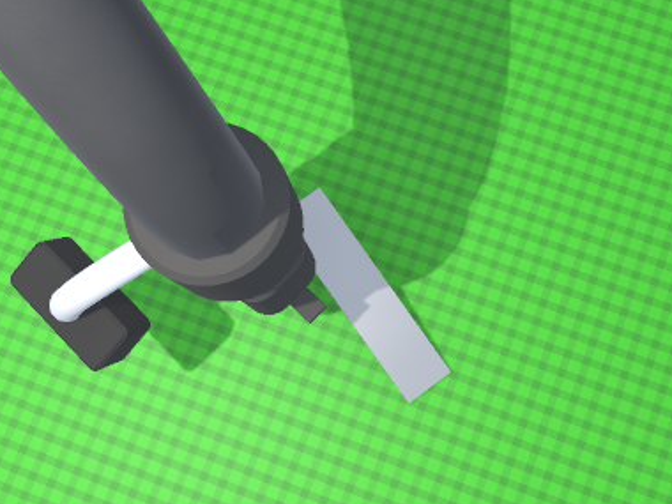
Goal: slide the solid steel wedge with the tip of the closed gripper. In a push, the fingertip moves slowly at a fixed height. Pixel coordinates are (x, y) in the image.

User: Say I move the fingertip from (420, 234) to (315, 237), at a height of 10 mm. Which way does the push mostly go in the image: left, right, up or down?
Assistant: left

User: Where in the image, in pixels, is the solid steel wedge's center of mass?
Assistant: (347, 272)

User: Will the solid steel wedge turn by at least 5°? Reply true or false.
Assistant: true
